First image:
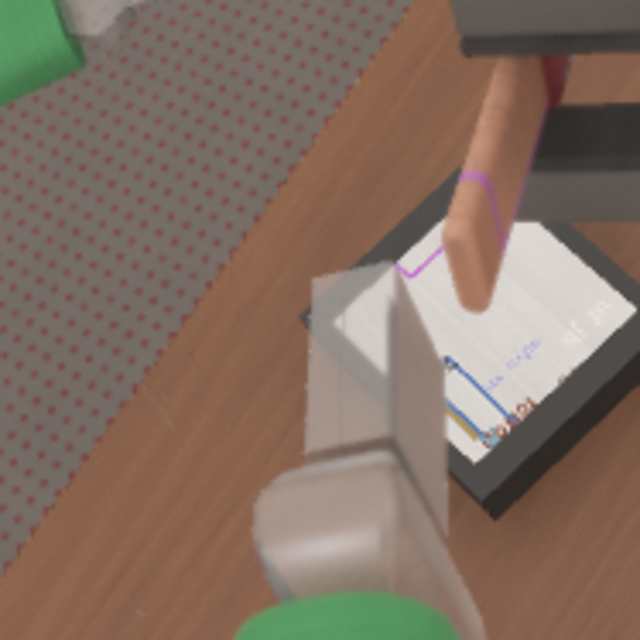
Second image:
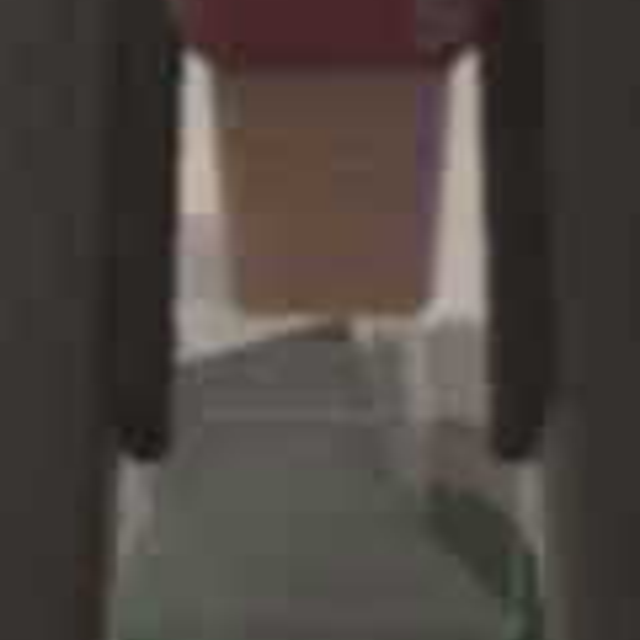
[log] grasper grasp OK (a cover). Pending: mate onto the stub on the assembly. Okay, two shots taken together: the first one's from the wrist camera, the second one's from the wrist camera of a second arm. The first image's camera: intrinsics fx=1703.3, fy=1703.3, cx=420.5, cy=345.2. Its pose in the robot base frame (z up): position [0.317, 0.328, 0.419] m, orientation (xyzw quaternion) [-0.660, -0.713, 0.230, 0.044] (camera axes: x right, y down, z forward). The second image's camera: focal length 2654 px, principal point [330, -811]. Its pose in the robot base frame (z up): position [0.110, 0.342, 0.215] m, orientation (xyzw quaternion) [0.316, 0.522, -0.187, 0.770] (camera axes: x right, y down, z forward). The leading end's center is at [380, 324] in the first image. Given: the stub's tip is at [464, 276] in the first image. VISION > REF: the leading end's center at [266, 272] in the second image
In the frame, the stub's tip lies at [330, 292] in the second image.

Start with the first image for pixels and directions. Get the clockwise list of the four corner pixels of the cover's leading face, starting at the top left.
[310, 276], [393, 257], [446, 369], [368, 386]
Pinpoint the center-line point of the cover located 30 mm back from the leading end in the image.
[377, 593]
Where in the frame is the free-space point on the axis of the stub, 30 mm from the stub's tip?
[392, 507]
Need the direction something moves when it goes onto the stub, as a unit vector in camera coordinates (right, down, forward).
[0.23, -0.70, 0.68]
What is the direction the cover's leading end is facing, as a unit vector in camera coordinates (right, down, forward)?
[-0.01, -0.75, 0.66]
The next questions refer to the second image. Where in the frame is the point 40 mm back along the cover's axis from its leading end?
[329, 609]
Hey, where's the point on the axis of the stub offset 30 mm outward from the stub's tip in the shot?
[330, 462]
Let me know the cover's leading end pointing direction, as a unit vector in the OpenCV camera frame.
[-0.09, -0.81, -0.58]
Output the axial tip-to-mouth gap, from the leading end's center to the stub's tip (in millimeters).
10.9 mm
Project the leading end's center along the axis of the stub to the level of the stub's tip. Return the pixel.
[262, 201]
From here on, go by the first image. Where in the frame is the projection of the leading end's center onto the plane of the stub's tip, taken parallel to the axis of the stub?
[407, 247]
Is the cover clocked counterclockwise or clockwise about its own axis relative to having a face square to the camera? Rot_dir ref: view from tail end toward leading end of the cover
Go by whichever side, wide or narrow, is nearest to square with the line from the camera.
counterclockwise
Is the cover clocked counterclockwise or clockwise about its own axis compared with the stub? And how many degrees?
counterclockwise, 4 degrees
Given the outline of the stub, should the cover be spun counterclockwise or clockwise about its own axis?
clockwise
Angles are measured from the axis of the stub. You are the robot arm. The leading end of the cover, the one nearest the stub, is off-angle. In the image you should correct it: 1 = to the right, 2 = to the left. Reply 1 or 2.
1
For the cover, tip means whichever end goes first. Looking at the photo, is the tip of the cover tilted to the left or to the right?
To the left.
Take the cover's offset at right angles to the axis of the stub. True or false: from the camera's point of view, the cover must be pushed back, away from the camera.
True
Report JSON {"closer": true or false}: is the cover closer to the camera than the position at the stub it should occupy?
{"closer": true}
